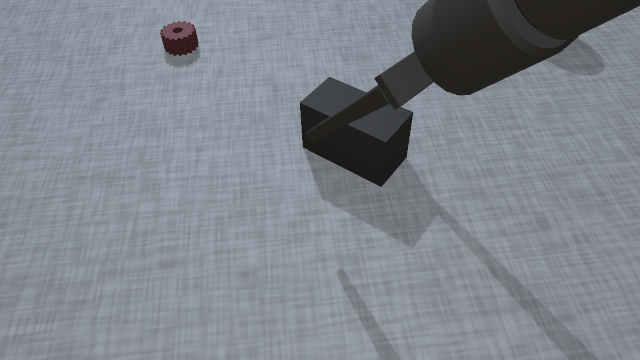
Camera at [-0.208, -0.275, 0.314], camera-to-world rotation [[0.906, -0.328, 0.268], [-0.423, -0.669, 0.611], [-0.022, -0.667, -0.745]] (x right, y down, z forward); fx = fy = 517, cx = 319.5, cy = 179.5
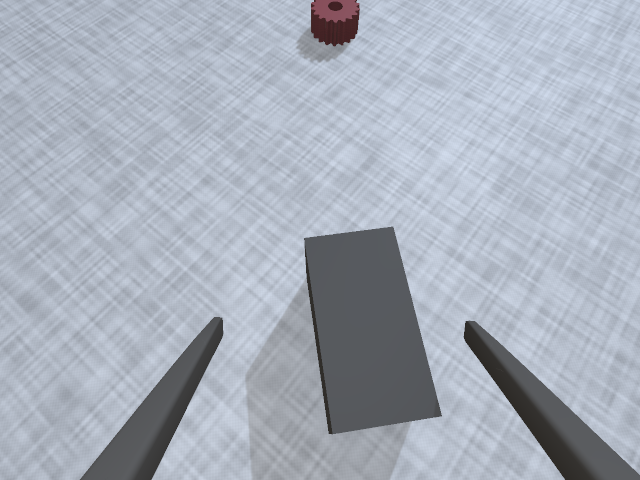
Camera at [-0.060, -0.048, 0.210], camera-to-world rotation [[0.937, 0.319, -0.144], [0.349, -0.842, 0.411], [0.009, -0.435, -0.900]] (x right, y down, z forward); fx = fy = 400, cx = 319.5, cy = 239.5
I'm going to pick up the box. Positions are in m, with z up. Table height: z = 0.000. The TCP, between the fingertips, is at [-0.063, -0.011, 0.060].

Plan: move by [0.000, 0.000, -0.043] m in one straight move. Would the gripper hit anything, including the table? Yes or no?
No

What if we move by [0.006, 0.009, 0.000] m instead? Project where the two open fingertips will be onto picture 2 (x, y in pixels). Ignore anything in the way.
[247, 308] and [484, 311]

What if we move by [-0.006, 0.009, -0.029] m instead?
[232, 318] and [433, 321]

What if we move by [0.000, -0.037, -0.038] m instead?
[201, 430] and [416, 432]

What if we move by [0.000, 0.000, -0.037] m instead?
[239, 345] and [437, 348]

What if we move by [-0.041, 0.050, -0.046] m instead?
[214, 235] and [381, 237]

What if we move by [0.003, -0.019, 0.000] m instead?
[208, 378] and [463, 381]

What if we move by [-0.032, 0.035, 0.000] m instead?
[191, 223] and [406, 226]

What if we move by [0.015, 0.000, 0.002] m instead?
[258, 339] and [506, 342]
